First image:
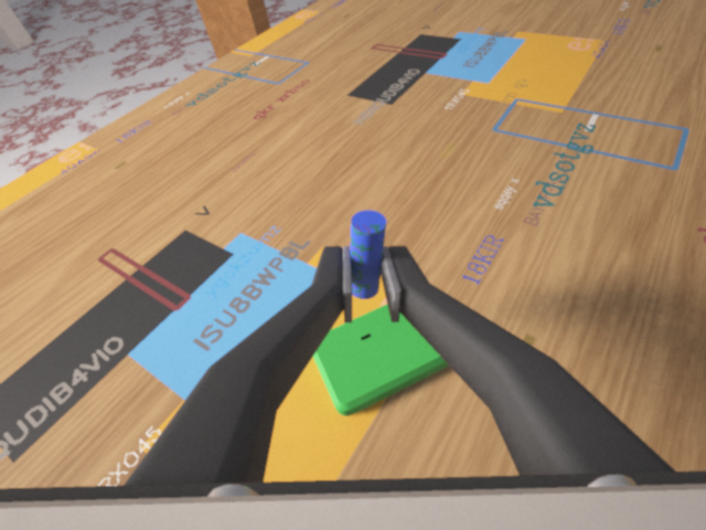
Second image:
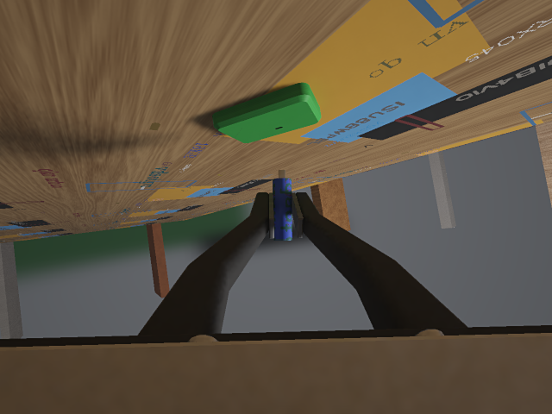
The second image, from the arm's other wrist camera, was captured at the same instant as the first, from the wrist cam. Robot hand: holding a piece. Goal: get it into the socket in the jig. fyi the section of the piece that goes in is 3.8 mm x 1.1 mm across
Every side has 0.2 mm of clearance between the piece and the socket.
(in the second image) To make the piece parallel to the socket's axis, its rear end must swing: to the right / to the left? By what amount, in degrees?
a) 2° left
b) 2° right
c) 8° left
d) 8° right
d
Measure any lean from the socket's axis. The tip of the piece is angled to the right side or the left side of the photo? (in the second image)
It is angled to the right side.
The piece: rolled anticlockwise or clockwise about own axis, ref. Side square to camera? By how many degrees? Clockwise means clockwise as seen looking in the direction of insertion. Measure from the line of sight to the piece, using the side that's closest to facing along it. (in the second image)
Hard to tell from this view: probably between 34° clockwise and 30° anticlockwise. A closer look or another angle would help.
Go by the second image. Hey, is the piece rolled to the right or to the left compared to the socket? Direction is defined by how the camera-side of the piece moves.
Right
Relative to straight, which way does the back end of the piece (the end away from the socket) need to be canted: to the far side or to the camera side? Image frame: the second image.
Far side
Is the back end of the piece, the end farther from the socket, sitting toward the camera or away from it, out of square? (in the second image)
Toward the camera
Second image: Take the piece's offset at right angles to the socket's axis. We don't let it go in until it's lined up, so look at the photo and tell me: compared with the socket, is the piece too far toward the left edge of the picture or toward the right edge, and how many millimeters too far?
Toward the left edge, 1.8 mm
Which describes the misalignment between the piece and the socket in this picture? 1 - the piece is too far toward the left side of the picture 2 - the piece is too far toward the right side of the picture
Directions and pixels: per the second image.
1
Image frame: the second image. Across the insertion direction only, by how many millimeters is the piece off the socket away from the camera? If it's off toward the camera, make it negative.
+3.5 mm
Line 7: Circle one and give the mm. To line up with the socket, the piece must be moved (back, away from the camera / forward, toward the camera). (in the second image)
Forward, toward the camera, 3.5 mm
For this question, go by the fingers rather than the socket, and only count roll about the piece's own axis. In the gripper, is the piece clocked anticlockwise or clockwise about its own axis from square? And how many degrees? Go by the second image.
Can't tell exactly from this view: somewhere between 15° clockwise and 15° anticlockwise. I'd look again from closer, or from another side.
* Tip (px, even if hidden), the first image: (363, 296)
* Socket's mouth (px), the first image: (366, 336)
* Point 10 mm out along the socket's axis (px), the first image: (363, 322)
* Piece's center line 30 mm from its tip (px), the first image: (367, 236)
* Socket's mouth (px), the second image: (278, 127)
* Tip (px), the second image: (281, 169)
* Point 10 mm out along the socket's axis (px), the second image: (281, 147)
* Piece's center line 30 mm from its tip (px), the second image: (282, 228)
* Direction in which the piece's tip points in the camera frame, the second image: [-0.01, -1.00, 0.08]
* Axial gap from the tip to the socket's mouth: 20.7 mm
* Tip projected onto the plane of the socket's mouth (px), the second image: (275, 131)
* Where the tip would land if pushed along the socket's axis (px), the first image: (369, 328)
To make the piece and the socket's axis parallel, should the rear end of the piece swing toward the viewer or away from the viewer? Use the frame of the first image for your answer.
Away
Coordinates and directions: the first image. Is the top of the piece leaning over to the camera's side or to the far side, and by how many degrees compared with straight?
To the camera's side, 3 degrees.
